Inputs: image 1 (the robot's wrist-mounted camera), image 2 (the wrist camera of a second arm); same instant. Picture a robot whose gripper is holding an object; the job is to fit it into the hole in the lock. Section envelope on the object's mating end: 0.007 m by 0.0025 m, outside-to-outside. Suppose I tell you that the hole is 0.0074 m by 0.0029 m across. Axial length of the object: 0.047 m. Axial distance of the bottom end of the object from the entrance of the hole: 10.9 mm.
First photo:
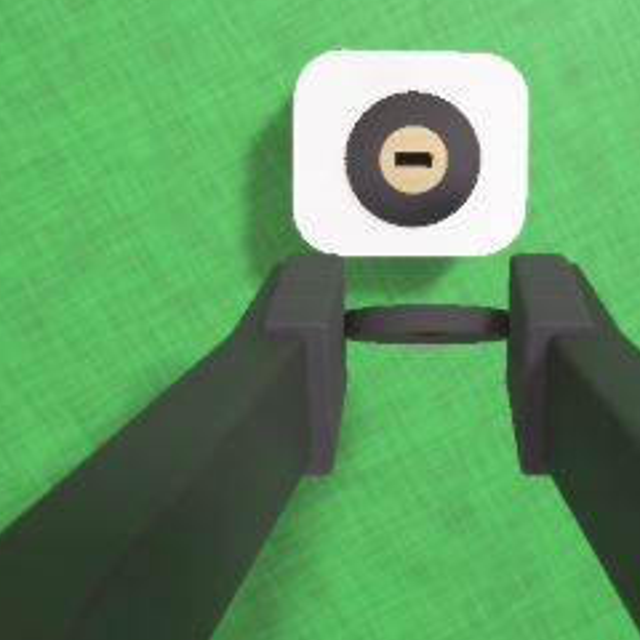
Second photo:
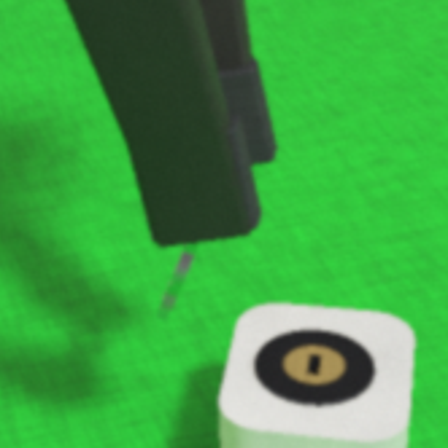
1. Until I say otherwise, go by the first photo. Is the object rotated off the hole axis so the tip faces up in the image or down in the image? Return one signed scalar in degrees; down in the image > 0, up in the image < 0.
20.0
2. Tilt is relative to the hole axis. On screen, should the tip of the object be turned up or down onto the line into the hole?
up
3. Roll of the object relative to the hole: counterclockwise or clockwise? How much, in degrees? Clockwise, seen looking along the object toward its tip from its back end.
0.0 degrees
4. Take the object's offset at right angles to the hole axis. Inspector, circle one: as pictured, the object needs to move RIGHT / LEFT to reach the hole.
Left
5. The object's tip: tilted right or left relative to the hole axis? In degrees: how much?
Right, 5.5 degrees
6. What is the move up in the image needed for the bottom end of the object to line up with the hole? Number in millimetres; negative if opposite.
33.3
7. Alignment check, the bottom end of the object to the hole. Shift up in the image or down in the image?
Up
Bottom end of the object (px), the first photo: [426, 344]
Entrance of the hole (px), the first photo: [413, 159]
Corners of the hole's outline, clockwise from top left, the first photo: [394, 152], [432, 152], [432, 167], [394, 166]
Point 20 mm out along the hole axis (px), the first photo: [424, 167]
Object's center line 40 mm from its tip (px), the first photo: [426, 323]
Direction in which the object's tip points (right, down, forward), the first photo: [0.00, 0.28, 0.96]
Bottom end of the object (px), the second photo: [162, 317]
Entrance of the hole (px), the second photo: [314, 364]
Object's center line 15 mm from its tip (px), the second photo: [184, 263]
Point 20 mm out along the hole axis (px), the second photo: [316, 291]
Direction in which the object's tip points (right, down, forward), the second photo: [-0.28, 0.82, 0.50]
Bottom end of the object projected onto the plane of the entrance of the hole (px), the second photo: [163, 355]
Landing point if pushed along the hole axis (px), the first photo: [420, 329]
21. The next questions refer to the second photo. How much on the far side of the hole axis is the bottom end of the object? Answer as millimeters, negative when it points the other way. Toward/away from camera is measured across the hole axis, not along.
2.6
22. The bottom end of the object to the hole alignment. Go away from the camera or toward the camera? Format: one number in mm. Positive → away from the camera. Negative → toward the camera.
-2.6
